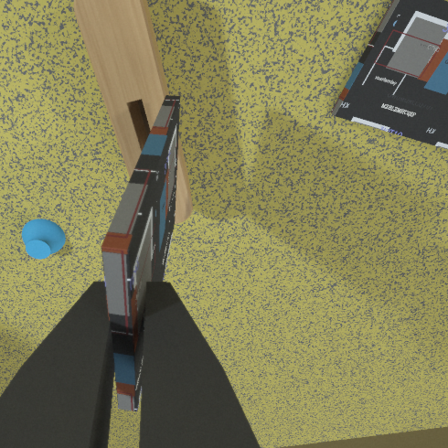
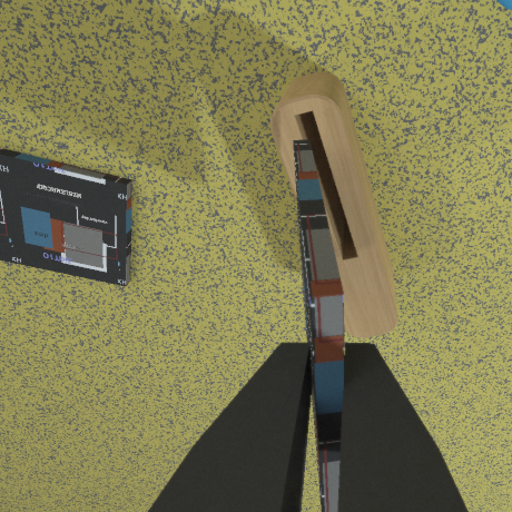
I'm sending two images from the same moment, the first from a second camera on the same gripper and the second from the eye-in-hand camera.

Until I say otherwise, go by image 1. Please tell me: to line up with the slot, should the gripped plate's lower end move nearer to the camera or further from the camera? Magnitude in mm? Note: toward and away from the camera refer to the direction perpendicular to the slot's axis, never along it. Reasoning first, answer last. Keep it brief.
Image 1: leading end at (170, 165), slot at (153, 165)
Image 2: leading end at (306, 222), slot at (329, 192)
Let g be the gap along the axis, d the offset away from image 1's camera, and s the offset to the right in image 1
s ≈ 9.0 mm
In image 1 it looks 0.1 mm out along the axis: 0.46 g + 0.89 d - 0.05 s = 0.1
In image 2 it looks 13.4 mm out along the axis: 0.44 g - 0.88 d + 0.16 s = 13.4
Solving: g = 14.0 mm, d = -6.6 mm
Answer: further, 6.6 mm
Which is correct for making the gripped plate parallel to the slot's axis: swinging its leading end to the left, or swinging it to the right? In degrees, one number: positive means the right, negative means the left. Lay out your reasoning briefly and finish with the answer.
Leading end at (170, 165)
50 mm back along its center line: (153, 231)
If it were straight, that would be at (175, 228)
The difference has a component of 22.0 px to the left
At about 2.72 px/mm, that's 22.0 / 2.72 = 8.1 mm
Its tail end leans asin(8.1 / 50) = 9° that way, so its leading end points to the right
Answer: -9
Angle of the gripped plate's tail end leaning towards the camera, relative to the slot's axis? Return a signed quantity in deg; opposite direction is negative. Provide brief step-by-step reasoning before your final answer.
Leading end at (170, 165)
50 mm back along its center line: (153, 231)
If it were straight, that would be at (175, 228)
The difference has a component of 4.4 px further from the camera
At about 2.17 px/mm, that's 4.4 / 2.17 = 2.0 mm
Its tail end leans asin(2.0 / 50) = 2° that way, so its leading end points nearer to the camera
Answer: -2
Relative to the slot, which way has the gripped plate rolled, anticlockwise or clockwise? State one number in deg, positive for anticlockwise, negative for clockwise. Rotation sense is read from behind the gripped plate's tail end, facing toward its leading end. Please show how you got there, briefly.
Across its leading end, its midline runs from (164, 165) to (177, 166)
Matched to the slot, that would run from (164, 166) to (177, 164)
So it's rolled about 15° clockwise
Answer: -15
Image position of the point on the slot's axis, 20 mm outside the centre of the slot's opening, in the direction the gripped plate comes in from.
(152, 184)
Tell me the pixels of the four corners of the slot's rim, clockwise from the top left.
(127, 103), (141, 99), (174, 216), (162, 219)
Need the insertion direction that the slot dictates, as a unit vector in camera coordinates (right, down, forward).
[0.01, -0.52, 0.85]
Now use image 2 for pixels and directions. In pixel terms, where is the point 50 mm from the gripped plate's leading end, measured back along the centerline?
(315, 295)
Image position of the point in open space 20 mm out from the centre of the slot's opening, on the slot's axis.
(326, 215)
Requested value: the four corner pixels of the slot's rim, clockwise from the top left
(294, 115), (312, 111), (357, 256), (342, 260)
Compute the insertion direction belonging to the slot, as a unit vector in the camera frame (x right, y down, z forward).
[0.01, -0.52, 0.85]
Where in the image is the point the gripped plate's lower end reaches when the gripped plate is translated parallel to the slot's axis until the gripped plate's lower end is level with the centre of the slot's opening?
(309, 206)
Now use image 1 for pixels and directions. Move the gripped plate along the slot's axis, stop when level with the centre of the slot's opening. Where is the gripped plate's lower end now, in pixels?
(170, 153)
